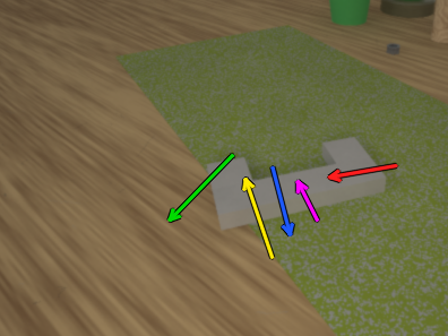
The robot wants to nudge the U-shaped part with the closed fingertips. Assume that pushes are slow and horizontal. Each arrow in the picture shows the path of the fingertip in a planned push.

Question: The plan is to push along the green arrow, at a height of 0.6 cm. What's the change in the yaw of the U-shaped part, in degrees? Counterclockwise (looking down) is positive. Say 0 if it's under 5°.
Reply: 26
